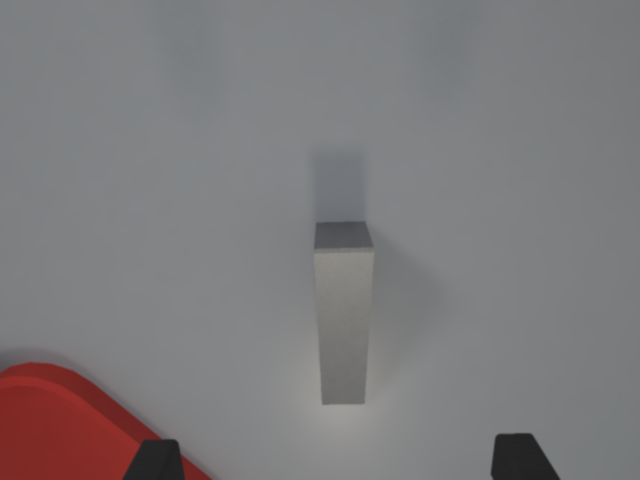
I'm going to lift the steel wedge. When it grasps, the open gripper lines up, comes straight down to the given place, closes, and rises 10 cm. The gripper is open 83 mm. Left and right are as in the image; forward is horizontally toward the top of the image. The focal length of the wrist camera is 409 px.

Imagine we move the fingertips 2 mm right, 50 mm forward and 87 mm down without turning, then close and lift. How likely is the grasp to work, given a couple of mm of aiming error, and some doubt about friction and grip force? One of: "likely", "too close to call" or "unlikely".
unlikely
